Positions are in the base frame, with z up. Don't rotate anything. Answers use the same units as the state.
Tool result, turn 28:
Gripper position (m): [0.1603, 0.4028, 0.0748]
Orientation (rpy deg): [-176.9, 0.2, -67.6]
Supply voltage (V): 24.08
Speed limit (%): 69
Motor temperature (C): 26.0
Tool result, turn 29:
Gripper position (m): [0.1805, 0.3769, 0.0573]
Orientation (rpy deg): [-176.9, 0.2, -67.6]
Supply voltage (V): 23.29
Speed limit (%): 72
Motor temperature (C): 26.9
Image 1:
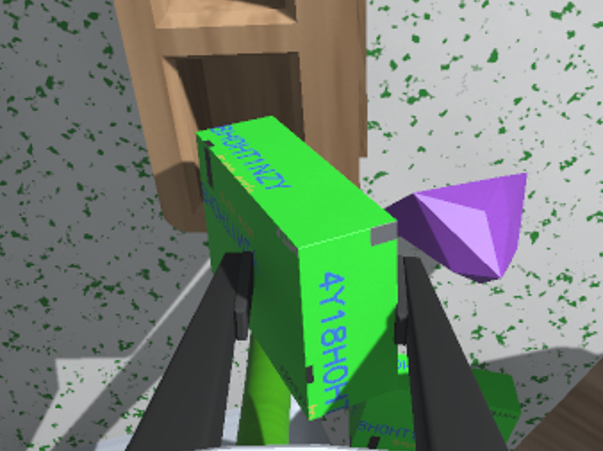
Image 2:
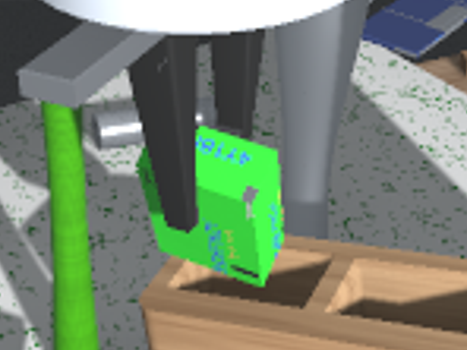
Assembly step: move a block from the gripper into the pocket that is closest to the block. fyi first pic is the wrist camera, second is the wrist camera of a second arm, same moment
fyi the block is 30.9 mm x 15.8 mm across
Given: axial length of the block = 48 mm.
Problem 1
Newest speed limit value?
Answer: 72%

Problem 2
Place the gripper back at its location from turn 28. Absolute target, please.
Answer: [0.1603, 0.4028, 0.0748]
